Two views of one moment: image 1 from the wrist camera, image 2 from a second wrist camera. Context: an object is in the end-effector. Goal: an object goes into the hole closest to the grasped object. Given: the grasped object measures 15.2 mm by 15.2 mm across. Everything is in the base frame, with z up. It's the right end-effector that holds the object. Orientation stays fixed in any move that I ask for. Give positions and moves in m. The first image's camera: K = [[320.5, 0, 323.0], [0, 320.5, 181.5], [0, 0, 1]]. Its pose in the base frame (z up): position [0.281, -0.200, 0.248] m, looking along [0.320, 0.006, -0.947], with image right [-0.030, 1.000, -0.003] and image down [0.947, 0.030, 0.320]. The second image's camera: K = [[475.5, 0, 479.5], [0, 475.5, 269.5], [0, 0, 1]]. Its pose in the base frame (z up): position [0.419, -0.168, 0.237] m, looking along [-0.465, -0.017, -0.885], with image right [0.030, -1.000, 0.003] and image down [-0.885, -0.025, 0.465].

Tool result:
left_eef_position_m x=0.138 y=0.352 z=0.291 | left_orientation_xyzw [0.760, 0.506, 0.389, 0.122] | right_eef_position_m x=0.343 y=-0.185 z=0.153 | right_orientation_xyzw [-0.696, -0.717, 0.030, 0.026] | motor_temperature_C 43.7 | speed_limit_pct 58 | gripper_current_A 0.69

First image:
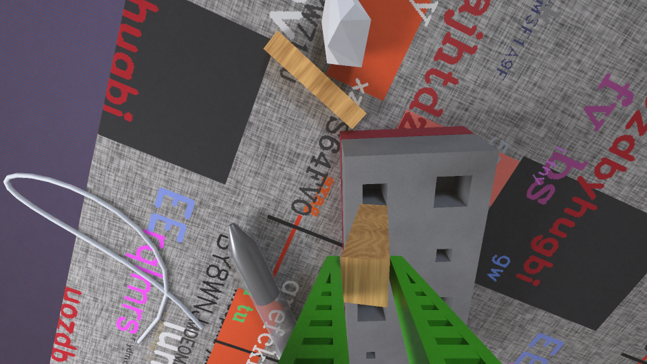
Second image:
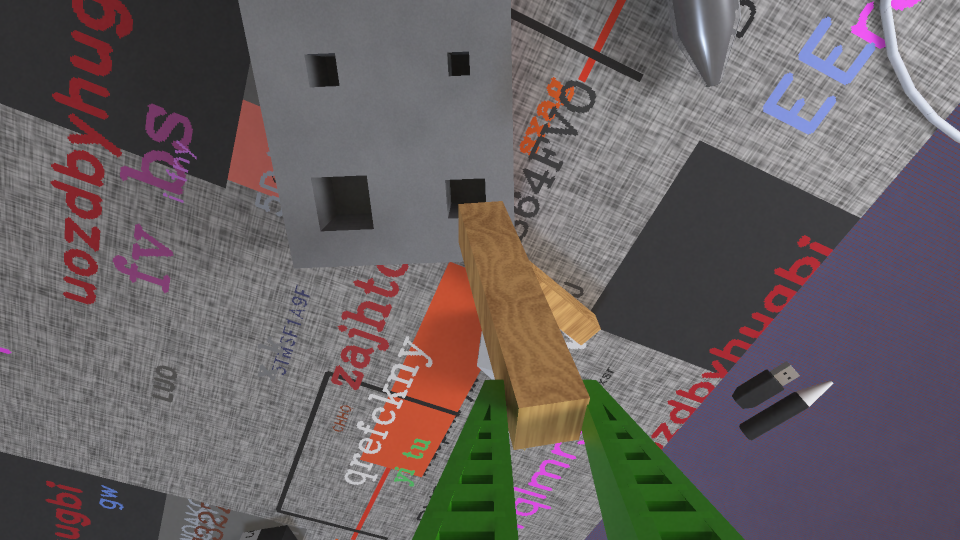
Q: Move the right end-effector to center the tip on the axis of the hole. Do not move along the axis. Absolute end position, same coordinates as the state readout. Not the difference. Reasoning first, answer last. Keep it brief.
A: Now at x=0.343 y=-0.185 z=0.153
Move by x=0.000 y=0.006 z=0.000
x: 0.343 + 0.000 = 0.343
y: -0.185 + 0.006 = -0.179
z: 0.153 + 0.000 = 0.153
Answer: x=0.343 y=-0.179 z=0.153
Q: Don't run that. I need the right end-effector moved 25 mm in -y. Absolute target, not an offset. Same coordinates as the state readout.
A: x=0.343 y=-0.210 z=0.153
